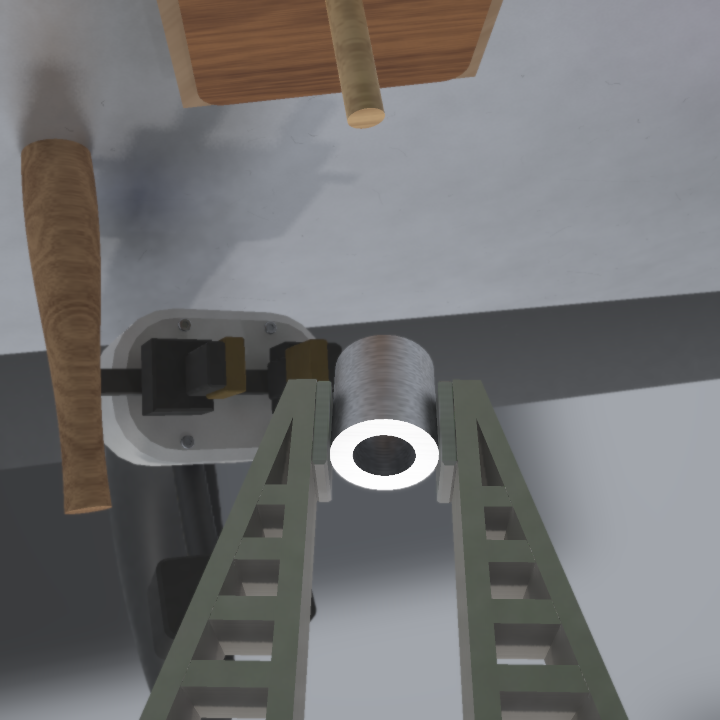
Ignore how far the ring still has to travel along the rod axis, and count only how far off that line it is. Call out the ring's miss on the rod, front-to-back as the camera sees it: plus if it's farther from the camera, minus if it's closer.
+0.8 mm
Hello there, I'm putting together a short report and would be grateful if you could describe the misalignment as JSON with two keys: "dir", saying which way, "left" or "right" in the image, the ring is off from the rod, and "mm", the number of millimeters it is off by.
{"dir": "left", "mm": 5.1}
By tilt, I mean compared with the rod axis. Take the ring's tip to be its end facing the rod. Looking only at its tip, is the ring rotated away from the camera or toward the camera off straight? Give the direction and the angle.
Away from the camera, 34.1°
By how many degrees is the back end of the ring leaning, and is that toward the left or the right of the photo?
6.7°, toward the left.
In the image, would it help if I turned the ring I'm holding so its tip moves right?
No
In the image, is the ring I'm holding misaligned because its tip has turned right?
Yes
